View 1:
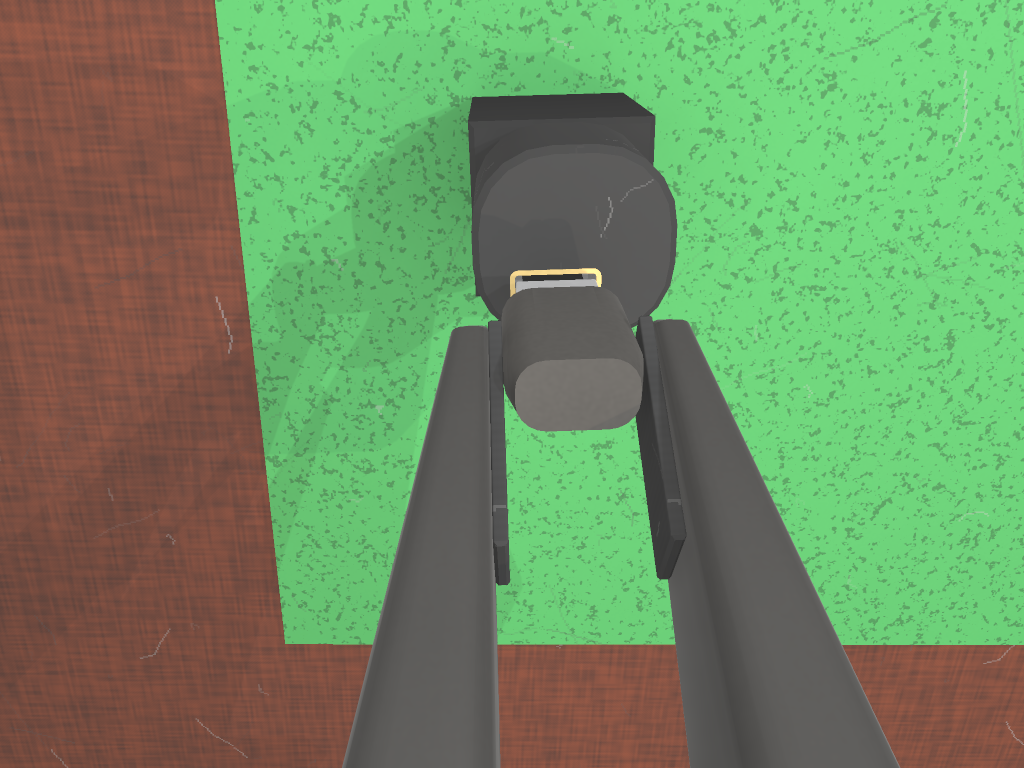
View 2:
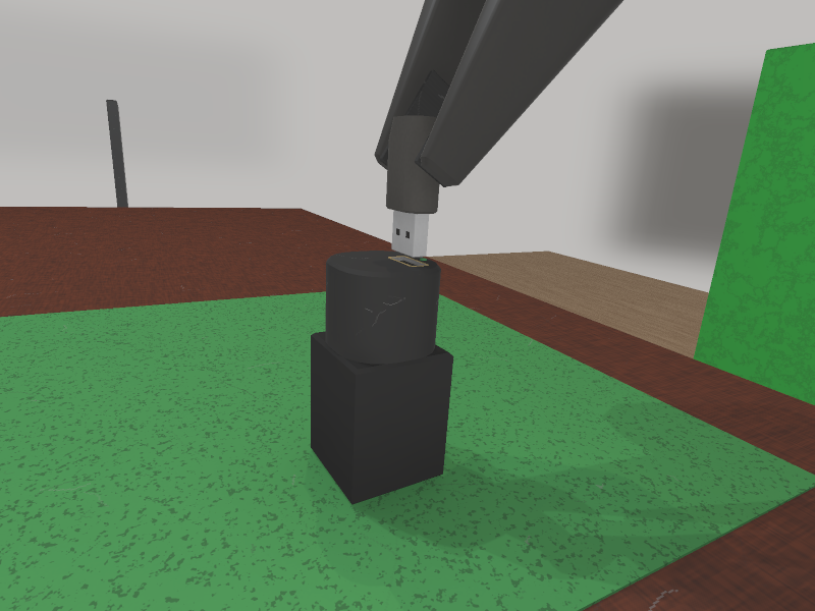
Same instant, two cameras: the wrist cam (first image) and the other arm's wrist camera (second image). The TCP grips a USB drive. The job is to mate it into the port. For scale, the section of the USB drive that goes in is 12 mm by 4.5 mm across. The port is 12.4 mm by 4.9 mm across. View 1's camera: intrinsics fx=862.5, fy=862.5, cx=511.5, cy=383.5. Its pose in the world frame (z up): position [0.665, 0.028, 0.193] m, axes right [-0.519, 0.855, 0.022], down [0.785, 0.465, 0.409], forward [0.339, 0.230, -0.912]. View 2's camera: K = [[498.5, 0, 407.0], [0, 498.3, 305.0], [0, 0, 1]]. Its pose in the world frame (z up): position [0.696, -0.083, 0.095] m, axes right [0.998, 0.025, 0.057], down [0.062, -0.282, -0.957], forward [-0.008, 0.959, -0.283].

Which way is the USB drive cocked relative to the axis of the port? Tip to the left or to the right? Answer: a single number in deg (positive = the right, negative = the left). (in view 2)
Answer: 0

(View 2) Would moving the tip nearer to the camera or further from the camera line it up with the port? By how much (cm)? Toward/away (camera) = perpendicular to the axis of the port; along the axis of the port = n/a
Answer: further, 0.01 cm

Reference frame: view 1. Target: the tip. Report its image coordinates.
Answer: [556, 294]

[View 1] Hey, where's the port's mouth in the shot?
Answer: [555, 289]

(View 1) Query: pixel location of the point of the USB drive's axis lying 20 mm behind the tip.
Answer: [566, 342]

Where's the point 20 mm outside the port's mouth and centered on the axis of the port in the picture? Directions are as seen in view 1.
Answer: [566, 336]

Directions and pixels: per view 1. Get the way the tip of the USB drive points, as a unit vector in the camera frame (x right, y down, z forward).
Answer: [-0.02, -0.41, 0.91]

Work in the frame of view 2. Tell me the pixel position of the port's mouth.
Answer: [407, 261]

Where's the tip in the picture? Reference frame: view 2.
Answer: [408, 253]

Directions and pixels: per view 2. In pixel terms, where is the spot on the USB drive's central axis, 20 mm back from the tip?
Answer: [412, 180]

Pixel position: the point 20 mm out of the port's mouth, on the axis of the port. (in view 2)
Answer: [412, 189]

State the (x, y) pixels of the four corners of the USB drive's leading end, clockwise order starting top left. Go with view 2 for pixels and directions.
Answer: [391, 249], [404, 249], [426, 256], [412, 257]

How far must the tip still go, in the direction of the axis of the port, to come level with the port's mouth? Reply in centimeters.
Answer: 0.23 cm

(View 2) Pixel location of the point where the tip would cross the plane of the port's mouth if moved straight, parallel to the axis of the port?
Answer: [408, 261]

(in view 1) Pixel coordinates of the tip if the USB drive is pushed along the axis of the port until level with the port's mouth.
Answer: [555, 289]
